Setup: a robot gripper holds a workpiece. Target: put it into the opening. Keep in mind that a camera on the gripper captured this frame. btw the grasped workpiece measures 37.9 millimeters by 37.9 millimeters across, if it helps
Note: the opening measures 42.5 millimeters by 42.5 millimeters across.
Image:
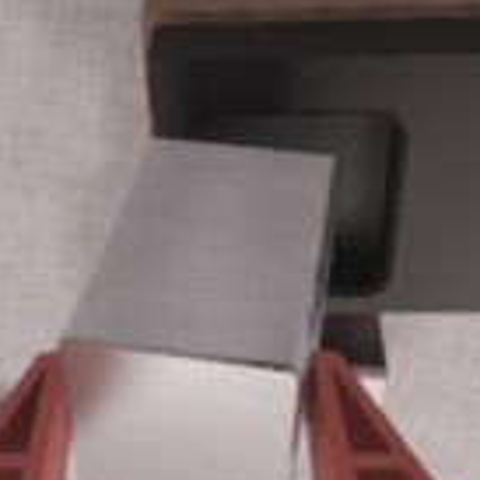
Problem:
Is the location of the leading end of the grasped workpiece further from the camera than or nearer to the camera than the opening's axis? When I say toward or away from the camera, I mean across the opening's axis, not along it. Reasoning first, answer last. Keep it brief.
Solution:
Tip at (239, 227), opening at (292, 211)
Gap along the axis ≈ 15.2 mm
Pushed straight in, it lands at (240, 190)
Its miss has a component of 22.7 px nearer to the camera
Scale that way ≈ 4.13 px/mm
Offset = 22.7 / 4.13 = 5.5 mm
Final answer: nearer
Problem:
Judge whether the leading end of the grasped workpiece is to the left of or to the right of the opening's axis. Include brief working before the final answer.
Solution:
Tip at (239, 227), opening at (292, 211)
Gap along the axis ≈ 15.2 mm
Pushed straight in, it lands at (240, 190)
Its miss has a component of 51.7 px to the left
Scale that way ≈ 4.67 px/mm
Offset = 51.7 / 4.67 = 11.1 mm
Final answer: left
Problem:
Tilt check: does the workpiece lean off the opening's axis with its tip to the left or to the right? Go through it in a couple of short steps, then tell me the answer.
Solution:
Tip at (239, 227)
50 mm back along its center line: (189, 401)
If it were straight, that would be at (234, 389)
The difference has a component of 45.6 px to the left
At about 6.02 px/mm, that's 45.6 / 6.02 = 7.6 mm
Its tail end leans asin(7.6 / 50) = 9° that way, so its tip points to the right
Final answer: right
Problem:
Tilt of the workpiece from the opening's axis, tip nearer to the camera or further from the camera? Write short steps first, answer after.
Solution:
Tip at (239, 227)
50 mm back along its center line: (189, 401)
If it were straight, that would be at (234, 389)
The difference has a component of 15.1 px further from the camera
At about 4.56 px/mm, that's 15.1 / 4.56 = 3.3 mm
Its tail end leans asin(3.3 / 50) = 4° that way, so its tip points nearer to the camera
Final answer: nearer
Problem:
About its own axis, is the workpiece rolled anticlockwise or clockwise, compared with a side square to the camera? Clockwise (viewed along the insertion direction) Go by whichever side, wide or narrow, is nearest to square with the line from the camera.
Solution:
anticlockwise
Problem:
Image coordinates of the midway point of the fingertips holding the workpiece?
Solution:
(189, 383)
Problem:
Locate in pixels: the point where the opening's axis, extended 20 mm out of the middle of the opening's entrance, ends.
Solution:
(294, 263)
